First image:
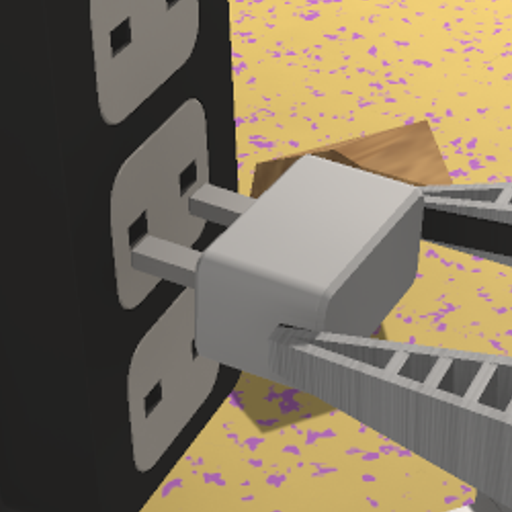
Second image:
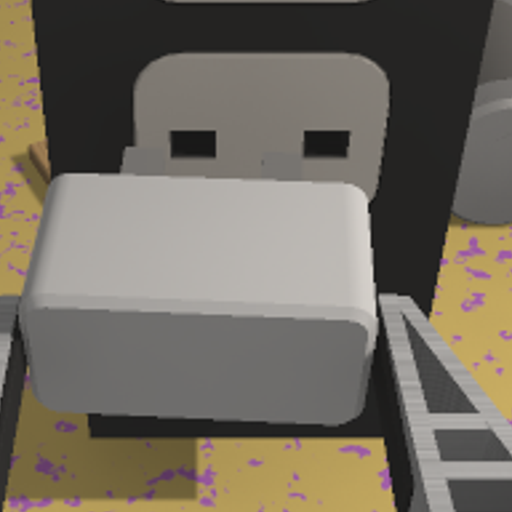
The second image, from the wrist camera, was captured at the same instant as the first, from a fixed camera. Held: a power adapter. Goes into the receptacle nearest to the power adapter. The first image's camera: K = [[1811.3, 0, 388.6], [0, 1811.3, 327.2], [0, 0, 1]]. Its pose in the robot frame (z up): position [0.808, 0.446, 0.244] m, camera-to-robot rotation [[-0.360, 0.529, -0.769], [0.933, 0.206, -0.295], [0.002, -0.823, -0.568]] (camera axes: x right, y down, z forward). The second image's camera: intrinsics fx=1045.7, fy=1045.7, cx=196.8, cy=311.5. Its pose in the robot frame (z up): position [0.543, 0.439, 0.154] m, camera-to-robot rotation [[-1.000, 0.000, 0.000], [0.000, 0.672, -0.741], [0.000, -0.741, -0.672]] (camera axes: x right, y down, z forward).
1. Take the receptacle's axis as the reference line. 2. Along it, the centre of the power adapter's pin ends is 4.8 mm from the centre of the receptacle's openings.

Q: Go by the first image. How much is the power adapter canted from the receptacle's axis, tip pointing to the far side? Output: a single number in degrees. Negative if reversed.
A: +1
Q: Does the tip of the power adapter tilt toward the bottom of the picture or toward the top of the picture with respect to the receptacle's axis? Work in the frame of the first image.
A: up
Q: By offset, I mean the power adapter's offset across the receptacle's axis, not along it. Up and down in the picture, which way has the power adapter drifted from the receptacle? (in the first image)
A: Down
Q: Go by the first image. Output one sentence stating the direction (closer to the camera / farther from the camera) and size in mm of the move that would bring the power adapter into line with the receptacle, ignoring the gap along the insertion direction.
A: Move it 7 mm farther from the camera.
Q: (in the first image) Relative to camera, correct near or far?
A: Far
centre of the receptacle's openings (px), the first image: (163, 203)
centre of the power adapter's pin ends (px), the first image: (167, 223)
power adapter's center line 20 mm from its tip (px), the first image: (257, 253)
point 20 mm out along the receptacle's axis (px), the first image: (254, 222)
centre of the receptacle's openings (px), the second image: (259, 144)
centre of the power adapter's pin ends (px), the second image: (213, 158)
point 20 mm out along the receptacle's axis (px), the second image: (265, 217)
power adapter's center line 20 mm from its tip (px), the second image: (206, 241)
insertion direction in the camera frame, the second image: [0.00, -0.67, 0.74]
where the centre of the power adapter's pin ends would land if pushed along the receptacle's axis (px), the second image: (212, 141)
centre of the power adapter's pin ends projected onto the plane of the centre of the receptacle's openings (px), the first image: (145, 219)
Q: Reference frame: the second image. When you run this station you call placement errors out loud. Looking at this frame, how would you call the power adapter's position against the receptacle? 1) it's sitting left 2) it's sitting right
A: 1
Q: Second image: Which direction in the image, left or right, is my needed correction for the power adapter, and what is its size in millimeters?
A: Right, 8 mm
